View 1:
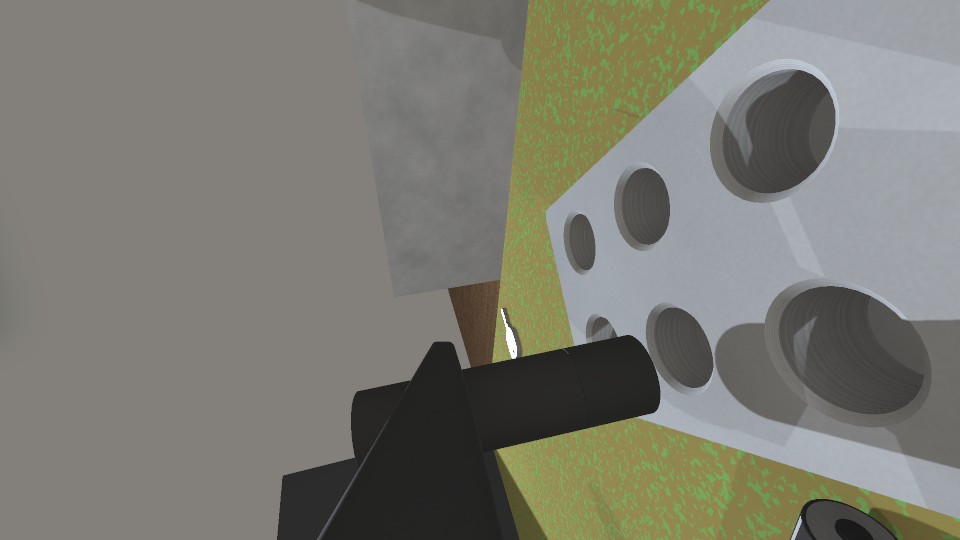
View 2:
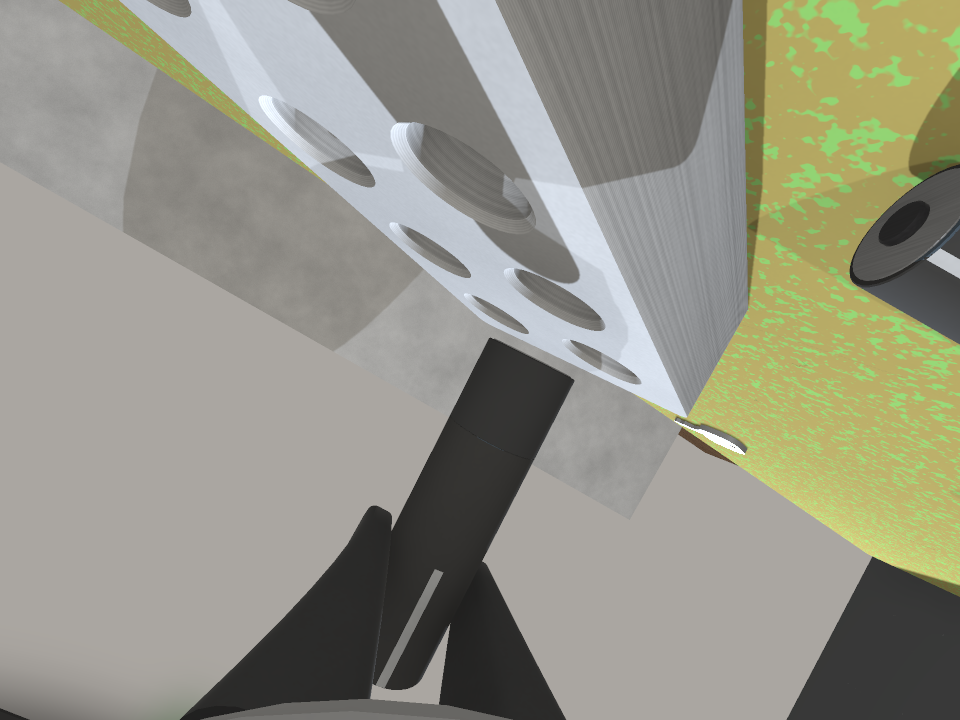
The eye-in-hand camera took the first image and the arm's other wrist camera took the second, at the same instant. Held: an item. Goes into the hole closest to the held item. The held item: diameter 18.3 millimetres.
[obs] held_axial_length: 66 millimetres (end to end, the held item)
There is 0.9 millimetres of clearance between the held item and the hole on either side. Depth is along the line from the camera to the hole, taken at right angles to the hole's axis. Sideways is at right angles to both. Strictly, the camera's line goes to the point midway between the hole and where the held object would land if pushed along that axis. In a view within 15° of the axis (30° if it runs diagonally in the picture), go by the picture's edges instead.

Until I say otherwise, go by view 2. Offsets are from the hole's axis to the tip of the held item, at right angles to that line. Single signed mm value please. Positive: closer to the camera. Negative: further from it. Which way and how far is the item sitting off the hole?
3.0
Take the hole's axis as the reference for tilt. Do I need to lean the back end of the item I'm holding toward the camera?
Yes.
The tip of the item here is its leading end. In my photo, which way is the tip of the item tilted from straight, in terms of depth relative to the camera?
Toward the camera
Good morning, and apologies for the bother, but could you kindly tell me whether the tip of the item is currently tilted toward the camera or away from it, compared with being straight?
Toward
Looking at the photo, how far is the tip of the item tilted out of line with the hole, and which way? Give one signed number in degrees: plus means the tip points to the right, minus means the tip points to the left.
-3.7°
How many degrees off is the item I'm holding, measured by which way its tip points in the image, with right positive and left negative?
-3.7°
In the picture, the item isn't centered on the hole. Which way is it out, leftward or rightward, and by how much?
Rightward, 2.1 mm
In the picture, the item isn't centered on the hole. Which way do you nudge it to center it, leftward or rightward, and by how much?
Leftward, 2.1 mm
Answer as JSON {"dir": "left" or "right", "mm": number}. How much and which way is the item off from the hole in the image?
{"dir": "right", "mm": 2.1}
